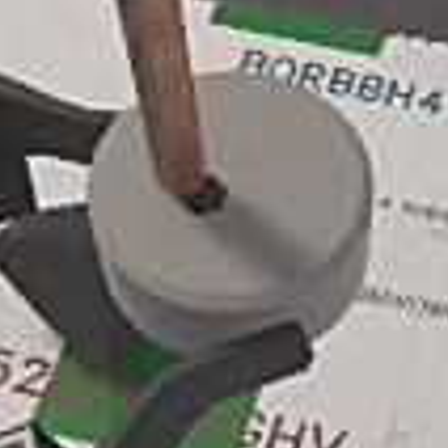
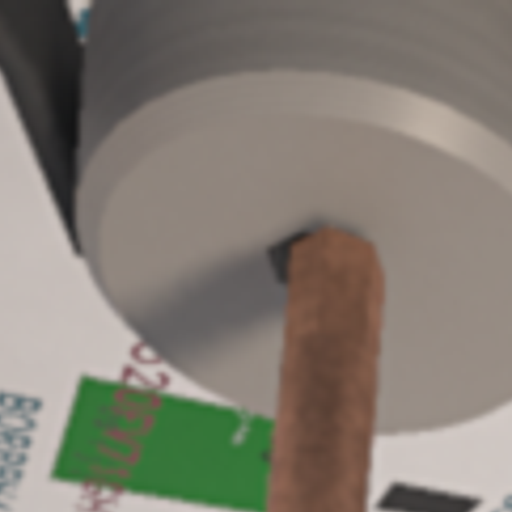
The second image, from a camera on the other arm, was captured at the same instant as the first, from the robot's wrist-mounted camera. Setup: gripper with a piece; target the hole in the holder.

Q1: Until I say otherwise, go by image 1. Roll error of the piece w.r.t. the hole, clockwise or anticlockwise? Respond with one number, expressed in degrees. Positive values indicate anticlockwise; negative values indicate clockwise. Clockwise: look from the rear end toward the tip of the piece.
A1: 5
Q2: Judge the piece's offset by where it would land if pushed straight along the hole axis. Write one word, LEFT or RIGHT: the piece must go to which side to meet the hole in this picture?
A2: RIGHT
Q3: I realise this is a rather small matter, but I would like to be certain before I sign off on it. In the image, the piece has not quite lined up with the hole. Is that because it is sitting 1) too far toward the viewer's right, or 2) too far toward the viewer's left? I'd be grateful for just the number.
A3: 2
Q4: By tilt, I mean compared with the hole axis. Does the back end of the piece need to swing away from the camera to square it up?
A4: Yes
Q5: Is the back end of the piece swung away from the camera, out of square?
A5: No
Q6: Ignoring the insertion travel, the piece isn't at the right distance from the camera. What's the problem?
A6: It's too far from the camera.
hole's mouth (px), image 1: [202, 194]
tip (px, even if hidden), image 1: [181, 178]
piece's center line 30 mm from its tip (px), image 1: [157, 48]
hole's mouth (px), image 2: [313, 265]
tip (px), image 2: [340, 257]
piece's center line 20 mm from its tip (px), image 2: [320, 477]
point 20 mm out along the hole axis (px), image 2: [306, 483]
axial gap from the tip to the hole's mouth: 1.2 mm
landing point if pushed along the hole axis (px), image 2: [340, 244]
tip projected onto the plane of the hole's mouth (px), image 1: [182, 182]
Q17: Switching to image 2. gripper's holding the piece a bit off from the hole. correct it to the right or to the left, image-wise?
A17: to the left
